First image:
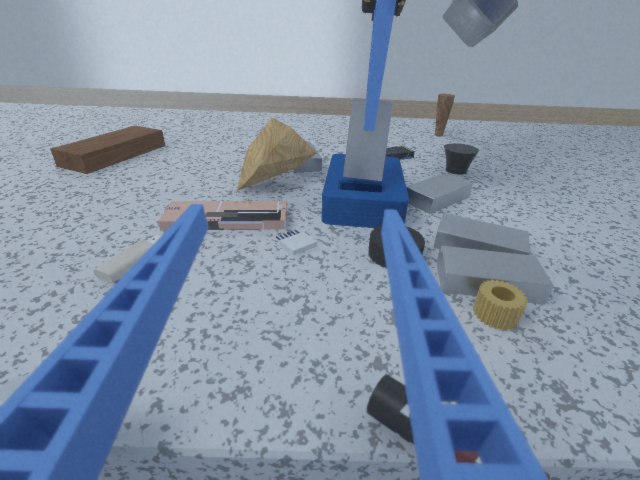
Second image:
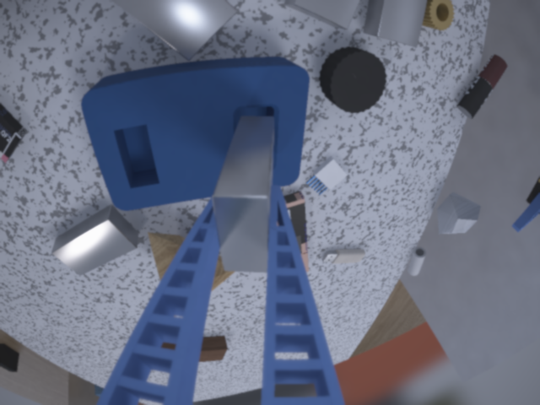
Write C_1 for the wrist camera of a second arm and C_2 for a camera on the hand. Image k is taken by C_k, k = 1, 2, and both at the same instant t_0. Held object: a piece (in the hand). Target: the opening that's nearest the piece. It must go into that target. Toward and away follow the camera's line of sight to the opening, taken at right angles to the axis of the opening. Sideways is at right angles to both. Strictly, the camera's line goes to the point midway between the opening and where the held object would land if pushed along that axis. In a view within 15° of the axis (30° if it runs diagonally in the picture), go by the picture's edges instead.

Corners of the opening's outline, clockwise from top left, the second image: (237, 110), (275, 107), (272, 168), (239, 172)
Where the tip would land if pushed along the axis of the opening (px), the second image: (254, 141)
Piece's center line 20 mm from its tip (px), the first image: (365, 154)
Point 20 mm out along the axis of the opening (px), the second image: (266, 161)
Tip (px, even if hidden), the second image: (257, 147)
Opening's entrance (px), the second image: (256, 141)
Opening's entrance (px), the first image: (361, 185)

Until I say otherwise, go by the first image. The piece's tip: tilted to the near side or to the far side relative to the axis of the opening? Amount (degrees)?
18° to the near side

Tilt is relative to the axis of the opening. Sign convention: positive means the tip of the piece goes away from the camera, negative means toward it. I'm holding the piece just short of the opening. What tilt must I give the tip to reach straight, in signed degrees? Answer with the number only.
18
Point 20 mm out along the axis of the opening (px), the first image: (363, 163)
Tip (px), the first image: (362, 178)
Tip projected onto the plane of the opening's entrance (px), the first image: (361, 185)
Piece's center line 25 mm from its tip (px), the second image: (253, 173)

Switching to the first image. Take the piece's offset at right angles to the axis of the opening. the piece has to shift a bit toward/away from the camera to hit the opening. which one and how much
toward, 0.8 mm

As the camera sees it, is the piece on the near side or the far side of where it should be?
the far side
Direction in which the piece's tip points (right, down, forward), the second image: [0.02, -0.61, 0.79]

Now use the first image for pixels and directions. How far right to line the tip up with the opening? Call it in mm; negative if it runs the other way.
0.0

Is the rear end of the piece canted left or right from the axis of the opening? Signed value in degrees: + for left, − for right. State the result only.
-2

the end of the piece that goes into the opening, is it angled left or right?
left
